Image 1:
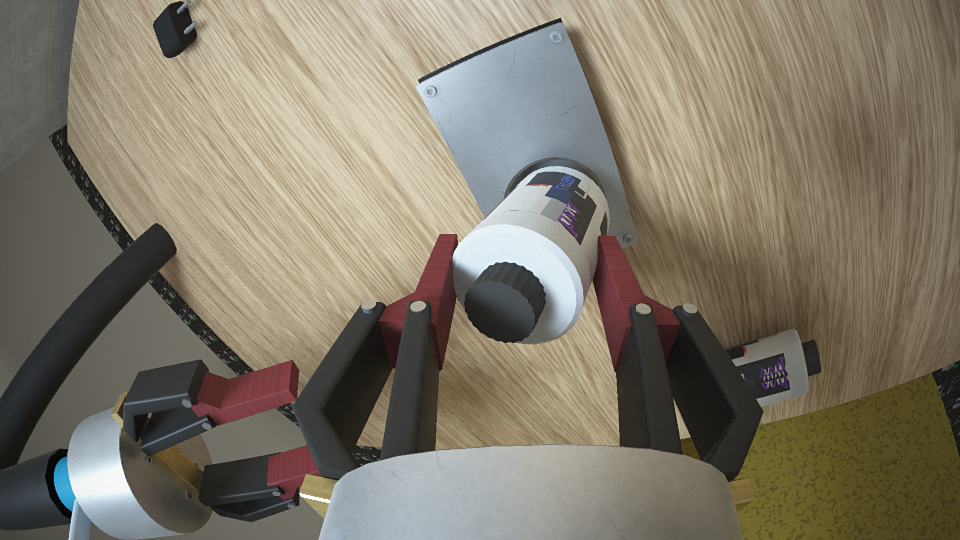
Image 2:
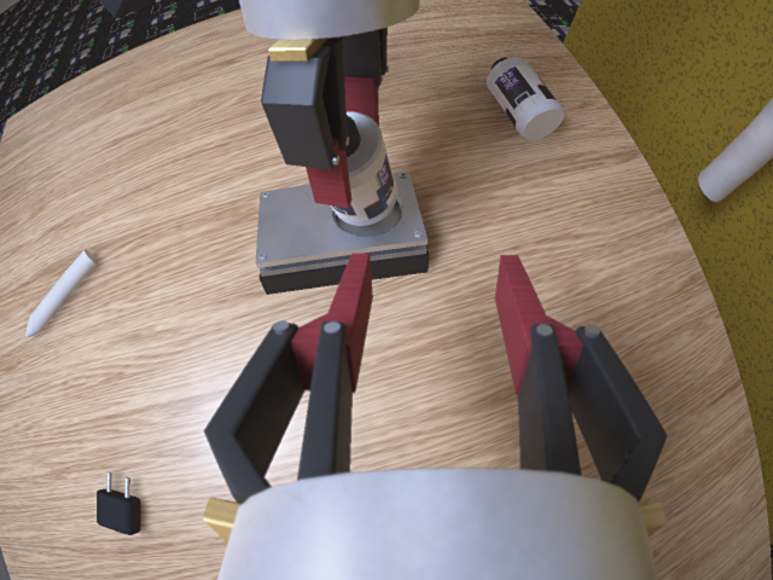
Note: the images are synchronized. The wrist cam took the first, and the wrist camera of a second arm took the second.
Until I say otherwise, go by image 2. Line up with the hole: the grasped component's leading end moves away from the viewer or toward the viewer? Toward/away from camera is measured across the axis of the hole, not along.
Toward

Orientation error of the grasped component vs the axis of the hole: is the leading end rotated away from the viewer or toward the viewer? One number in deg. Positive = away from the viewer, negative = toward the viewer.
17

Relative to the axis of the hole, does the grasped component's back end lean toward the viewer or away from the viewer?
Toward

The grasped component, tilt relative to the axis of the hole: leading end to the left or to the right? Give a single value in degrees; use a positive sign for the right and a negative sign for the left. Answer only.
9

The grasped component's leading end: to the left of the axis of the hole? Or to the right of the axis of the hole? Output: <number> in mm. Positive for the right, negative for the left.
-1

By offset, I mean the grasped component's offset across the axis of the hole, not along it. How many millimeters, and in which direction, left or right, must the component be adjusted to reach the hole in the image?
1 mm, right
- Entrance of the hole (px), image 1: [555, 206]
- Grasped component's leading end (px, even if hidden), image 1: [560, 213]
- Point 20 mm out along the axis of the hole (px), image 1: [558, 225]
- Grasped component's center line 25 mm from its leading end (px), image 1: [547, 235]
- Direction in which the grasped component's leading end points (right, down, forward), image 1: [0.40, -0.50, 0.77]
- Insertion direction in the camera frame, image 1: [0.08, -0.57, 0.82]
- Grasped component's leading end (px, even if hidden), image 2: [364, 196]
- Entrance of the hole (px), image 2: [367, 209]
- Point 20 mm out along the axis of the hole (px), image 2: [365, 190]
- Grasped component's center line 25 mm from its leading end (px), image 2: [357, 179]
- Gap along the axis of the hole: 12 mm
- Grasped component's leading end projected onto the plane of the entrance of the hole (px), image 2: [365, 207]
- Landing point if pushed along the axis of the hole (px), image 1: [558, 202]
